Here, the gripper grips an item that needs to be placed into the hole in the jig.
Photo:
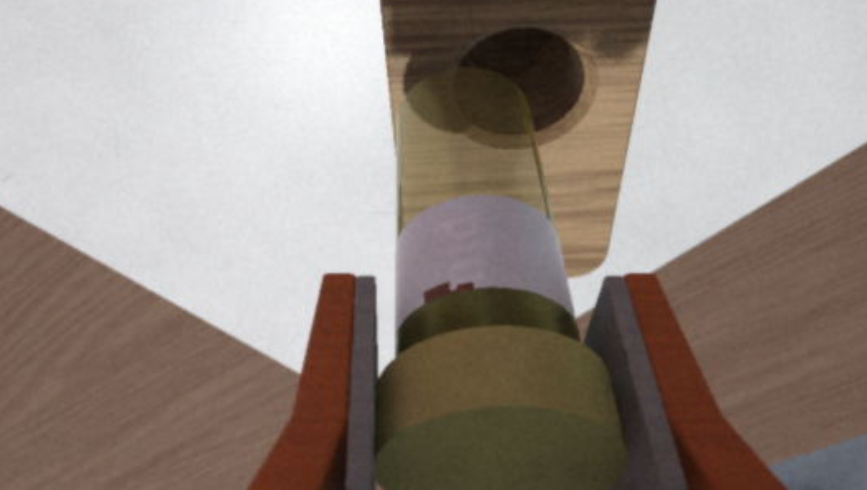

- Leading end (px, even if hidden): (462, 119)
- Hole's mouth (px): (519, 91)
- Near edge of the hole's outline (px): (514, 34)
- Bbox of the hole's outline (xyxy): [453, 33, 586, 141]
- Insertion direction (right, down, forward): [0.02, -0.69, 0.72]
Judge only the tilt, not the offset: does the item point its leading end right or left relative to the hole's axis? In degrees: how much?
Left, 1°
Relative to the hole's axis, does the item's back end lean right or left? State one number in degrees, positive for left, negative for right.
-1
